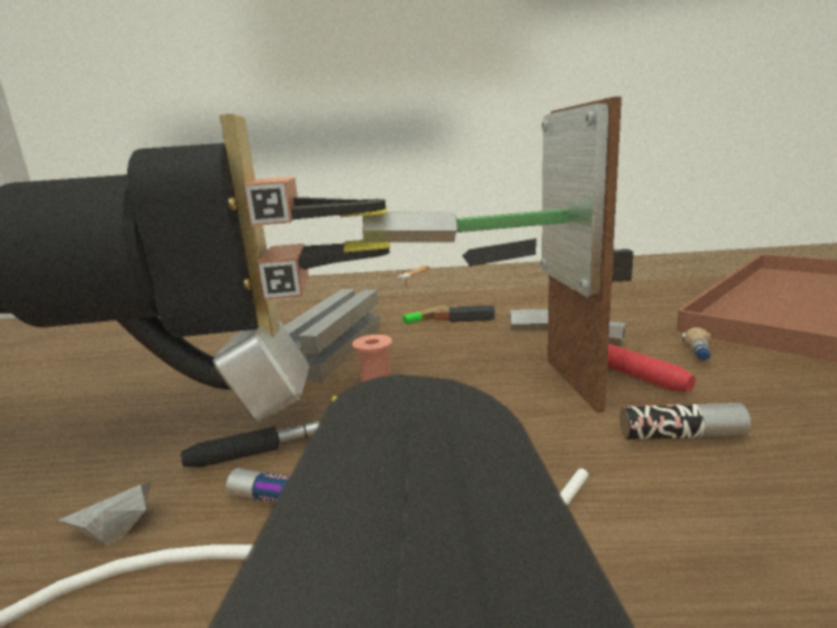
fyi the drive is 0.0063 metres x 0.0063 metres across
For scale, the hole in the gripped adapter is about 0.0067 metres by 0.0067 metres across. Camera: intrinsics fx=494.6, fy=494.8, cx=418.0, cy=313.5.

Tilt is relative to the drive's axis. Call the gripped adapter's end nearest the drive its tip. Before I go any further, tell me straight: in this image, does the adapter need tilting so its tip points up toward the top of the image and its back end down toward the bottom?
Yes
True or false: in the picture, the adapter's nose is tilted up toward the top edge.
False
